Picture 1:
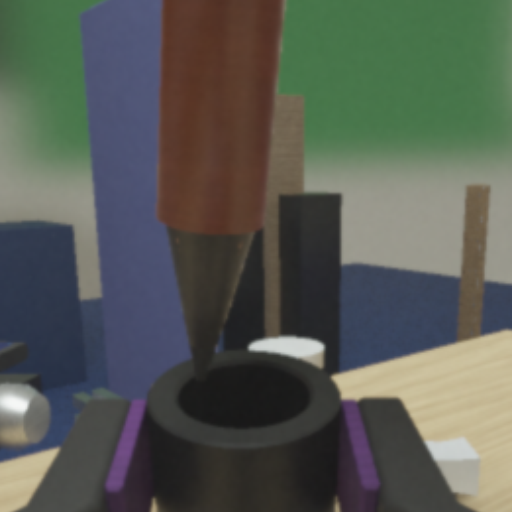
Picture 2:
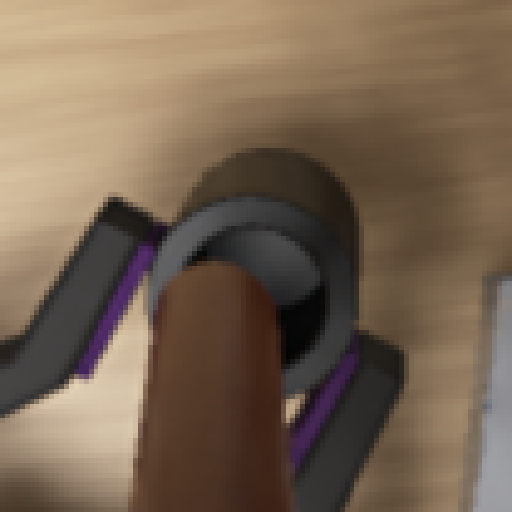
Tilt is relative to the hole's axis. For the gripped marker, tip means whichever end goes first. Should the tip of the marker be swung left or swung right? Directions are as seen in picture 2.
It should be swung right.
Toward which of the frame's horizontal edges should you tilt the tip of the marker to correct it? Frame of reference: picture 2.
Toward the bottom edge
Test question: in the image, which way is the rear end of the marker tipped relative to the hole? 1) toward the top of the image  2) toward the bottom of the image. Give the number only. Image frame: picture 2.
2
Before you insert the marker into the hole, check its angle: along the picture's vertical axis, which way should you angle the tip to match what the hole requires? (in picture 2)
Down
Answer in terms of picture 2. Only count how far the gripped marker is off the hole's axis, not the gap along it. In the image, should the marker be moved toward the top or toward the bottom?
Bottom
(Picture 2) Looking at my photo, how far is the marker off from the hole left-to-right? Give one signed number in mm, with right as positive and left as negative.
-4.7 mm
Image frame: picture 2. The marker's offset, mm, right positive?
-4.7 mm
